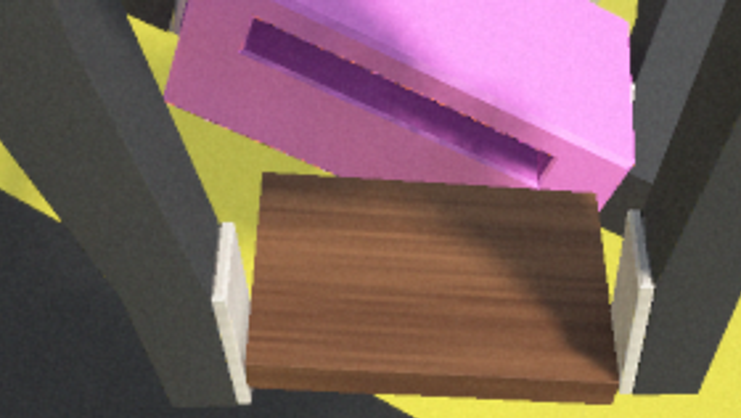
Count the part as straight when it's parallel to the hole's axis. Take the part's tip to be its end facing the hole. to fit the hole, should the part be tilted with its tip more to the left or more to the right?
right

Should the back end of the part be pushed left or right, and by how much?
Left, 5°

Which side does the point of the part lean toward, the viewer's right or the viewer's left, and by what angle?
The viewer's left, 5°

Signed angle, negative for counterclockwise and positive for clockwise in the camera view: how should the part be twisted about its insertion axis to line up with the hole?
20°

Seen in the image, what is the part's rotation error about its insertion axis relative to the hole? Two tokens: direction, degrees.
anticlockwise 20

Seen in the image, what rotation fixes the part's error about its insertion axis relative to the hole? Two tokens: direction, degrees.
clockwise 20

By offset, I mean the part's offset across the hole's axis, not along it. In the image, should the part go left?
Yes

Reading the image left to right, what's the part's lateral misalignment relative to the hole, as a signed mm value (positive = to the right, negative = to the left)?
+5.6 mm

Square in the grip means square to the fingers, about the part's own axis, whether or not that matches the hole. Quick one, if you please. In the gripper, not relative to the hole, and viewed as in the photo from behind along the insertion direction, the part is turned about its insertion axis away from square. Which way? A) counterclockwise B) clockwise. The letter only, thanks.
B

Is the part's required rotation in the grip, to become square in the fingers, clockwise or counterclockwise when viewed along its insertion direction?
Counterclockwise

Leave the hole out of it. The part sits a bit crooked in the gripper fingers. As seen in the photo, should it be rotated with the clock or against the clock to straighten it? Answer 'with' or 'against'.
against

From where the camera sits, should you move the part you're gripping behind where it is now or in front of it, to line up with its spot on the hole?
In front

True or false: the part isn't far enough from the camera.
False

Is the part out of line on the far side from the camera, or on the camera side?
On the far side from the camera, 3.4 mm.
